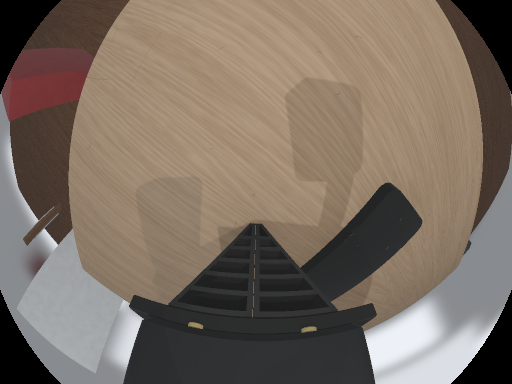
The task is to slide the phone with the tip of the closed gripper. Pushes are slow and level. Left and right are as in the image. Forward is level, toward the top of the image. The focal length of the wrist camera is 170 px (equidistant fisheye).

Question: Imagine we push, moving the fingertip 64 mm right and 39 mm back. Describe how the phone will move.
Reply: It slides along with almost no turn.
